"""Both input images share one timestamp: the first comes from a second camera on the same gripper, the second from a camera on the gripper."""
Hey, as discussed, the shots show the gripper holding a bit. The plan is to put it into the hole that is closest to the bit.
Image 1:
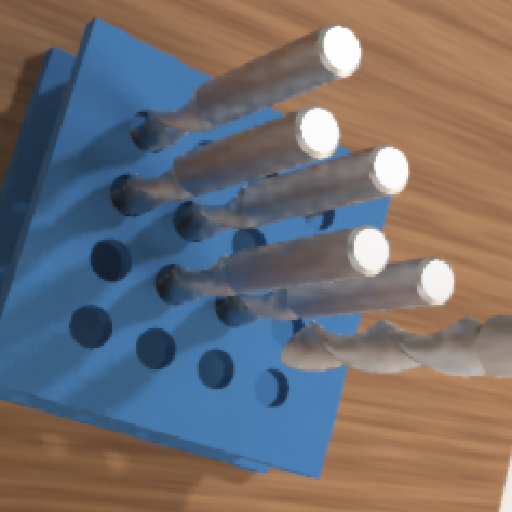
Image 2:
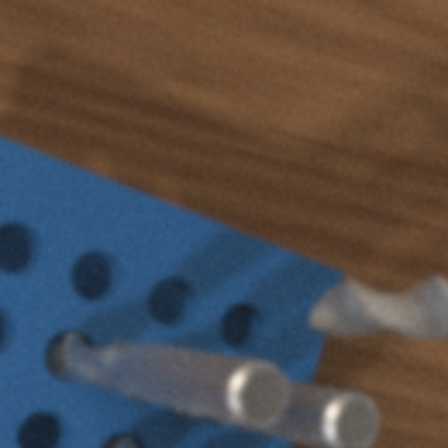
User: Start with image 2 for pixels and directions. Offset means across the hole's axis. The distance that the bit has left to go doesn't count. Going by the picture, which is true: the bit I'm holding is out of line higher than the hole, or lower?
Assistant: higher

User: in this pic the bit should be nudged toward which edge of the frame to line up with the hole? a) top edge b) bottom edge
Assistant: b

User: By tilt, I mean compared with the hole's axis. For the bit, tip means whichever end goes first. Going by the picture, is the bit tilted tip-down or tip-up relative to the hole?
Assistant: tip-down

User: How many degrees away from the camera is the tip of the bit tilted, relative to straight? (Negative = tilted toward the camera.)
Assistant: -2°
